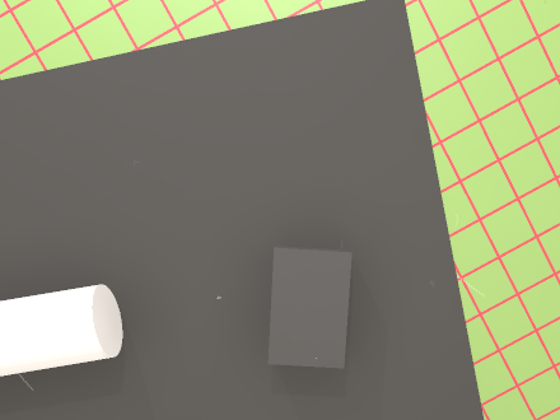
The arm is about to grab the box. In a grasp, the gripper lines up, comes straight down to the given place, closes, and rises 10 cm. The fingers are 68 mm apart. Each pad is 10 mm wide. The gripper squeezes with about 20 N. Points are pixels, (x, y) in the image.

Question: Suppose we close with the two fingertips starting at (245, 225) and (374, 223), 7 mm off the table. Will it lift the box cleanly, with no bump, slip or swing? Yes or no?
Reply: No
